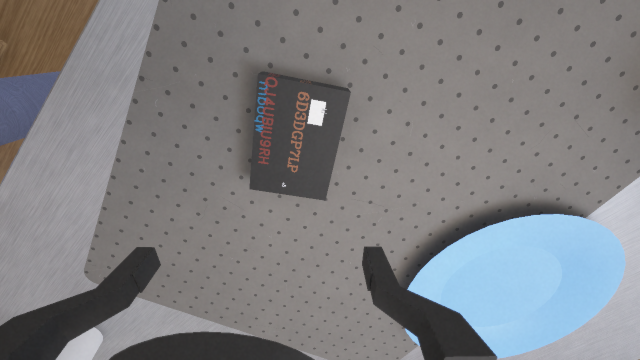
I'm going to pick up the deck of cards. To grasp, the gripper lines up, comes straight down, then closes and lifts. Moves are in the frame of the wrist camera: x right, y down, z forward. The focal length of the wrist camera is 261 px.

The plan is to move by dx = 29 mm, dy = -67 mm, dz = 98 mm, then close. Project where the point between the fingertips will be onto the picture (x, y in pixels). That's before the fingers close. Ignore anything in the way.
(324, 138)

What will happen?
A finger hits the deck of cards on the way in.

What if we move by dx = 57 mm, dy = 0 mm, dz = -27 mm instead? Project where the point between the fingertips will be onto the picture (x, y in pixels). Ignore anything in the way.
(411, 278)

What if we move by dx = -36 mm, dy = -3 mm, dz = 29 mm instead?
(208, 235)
